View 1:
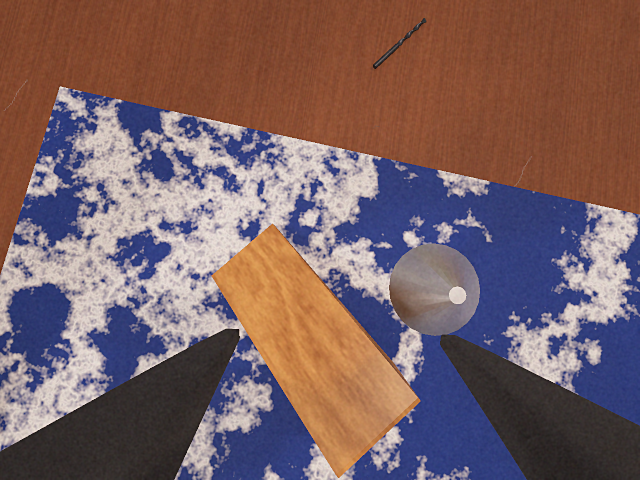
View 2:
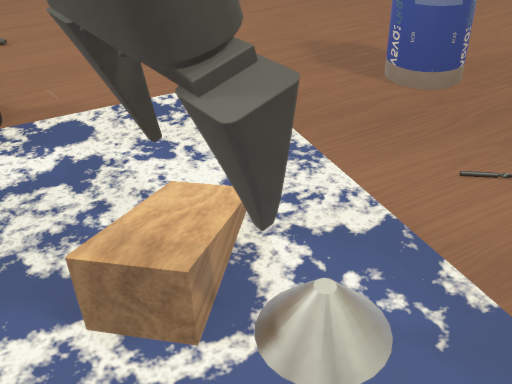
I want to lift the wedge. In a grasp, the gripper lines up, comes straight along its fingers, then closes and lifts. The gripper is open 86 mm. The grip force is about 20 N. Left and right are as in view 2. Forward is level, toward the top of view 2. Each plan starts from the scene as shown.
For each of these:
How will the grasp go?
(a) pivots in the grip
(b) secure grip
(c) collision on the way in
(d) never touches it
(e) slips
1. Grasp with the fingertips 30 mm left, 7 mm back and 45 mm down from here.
c
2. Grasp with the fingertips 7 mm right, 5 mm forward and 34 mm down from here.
e
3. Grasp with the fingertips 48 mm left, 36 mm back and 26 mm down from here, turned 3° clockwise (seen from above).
e
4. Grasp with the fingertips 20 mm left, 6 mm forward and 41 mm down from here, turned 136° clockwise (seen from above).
b
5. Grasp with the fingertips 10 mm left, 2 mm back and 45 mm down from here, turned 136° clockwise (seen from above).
b
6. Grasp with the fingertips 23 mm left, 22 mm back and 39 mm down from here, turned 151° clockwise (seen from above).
b
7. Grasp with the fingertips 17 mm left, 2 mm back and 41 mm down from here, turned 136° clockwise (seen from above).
b
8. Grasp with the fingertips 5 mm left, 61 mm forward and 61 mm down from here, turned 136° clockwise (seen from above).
c
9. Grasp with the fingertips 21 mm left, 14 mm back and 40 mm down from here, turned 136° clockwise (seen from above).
b
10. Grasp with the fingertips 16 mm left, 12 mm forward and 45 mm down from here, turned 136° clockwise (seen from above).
b
